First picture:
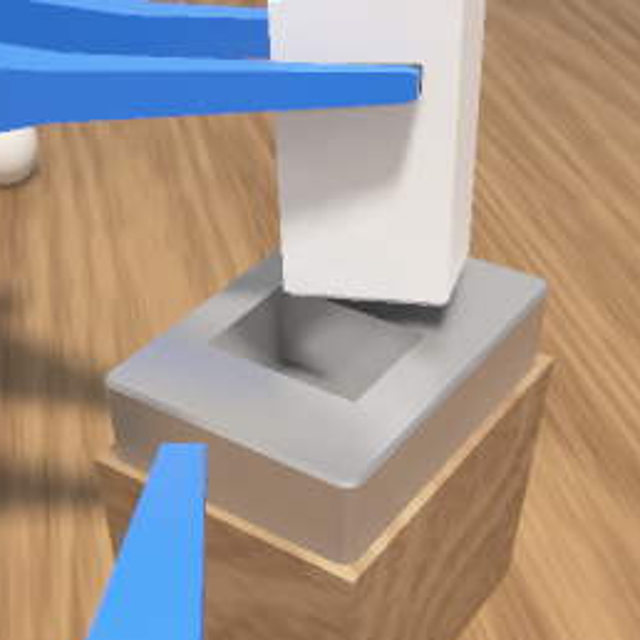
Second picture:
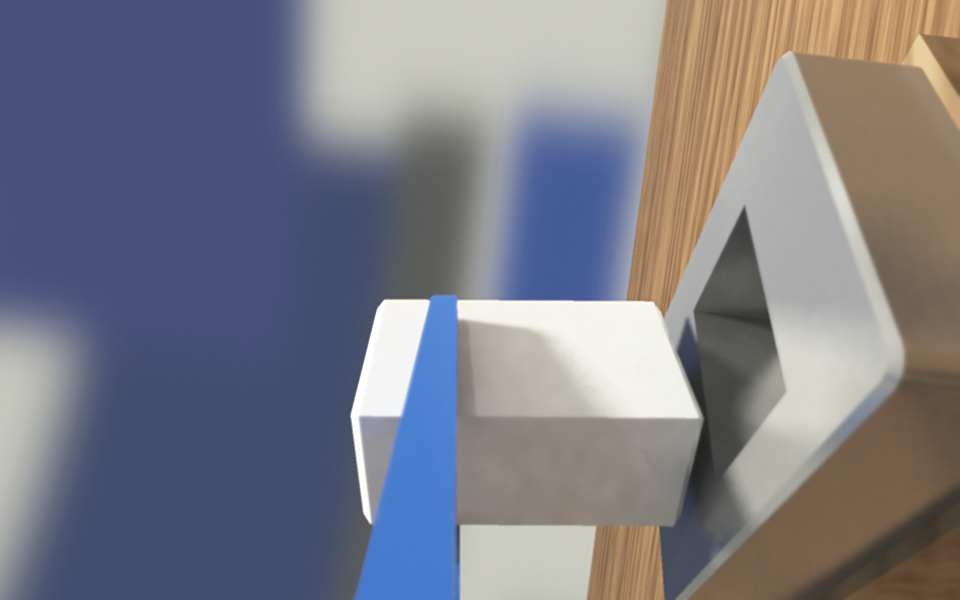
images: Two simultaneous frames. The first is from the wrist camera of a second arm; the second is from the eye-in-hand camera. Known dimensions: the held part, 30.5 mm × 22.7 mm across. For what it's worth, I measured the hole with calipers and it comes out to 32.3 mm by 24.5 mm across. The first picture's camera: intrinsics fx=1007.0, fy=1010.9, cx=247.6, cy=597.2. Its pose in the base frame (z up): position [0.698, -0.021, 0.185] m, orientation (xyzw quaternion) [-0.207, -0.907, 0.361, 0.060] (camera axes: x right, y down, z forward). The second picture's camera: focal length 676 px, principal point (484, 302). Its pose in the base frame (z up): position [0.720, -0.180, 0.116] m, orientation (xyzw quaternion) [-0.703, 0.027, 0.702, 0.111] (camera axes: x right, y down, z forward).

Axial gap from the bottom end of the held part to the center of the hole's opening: 0.31 cm
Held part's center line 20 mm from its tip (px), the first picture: (378, 169)
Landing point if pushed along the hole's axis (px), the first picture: (377, 291)
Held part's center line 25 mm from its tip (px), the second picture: (520, 406)

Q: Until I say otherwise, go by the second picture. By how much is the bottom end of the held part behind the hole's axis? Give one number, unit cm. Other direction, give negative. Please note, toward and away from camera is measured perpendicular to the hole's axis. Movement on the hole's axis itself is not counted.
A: +1.68

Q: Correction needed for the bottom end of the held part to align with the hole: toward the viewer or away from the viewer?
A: Toward

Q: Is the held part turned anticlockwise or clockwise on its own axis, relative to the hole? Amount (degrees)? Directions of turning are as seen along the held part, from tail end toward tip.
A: Anticlockwise, 17.8°

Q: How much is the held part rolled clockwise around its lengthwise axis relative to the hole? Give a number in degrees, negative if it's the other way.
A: -17.8
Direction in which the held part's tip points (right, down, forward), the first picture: [0.08, 0.75, 0.65]
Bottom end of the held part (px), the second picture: (669, 407)
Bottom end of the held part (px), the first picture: (378, 277)
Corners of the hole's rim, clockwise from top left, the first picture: (205, 344), (281, 285), (426, 334), (354, 402)

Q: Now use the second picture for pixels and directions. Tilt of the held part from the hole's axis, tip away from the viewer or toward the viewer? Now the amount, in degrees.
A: Away, 0.2°
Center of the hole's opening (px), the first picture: (315, 339)
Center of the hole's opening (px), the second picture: (730, 342)
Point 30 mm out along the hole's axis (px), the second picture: (523, 317)
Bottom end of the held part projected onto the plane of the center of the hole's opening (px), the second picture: (688, 409)

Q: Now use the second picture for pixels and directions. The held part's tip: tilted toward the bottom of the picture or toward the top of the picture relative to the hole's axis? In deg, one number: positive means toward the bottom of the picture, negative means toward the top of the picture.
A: -6.5

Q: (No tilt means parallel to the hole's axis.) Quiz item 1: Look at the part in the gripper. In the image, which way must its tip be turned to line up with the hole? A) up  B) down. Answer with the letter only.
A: B
